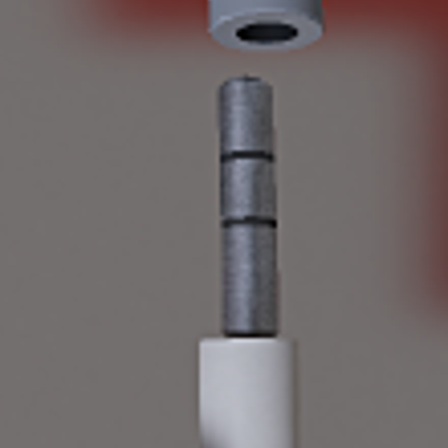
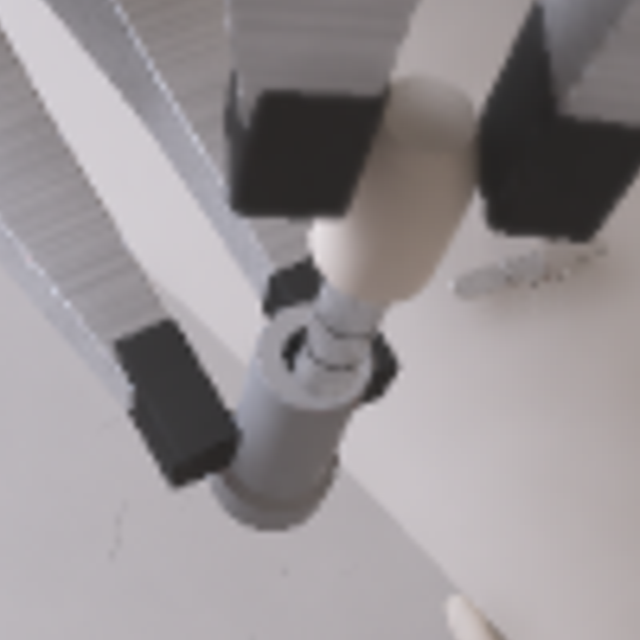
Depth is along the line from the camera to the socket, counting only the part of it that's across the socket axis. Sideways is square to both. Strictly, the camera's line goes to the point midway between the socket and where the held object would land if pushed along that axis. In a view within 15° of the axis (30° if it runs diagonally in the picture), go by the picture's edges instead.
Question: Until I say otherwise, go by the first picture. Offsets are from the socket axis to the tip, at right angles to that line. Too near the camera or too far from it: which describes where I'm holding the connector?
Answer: Too far from it.

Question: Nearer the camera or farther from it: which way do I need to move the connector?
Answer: Nearer the camera.

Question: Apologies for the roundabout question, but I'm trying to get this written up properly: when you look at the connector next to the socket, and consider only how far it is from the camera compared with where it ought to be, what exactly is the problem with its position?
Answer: It's too far from the camera

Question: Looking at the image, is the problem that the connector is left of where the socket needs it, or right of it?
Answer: It's left of it.

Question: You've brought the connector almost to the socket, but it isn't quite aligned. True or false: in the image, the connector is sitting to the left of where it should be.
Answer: True
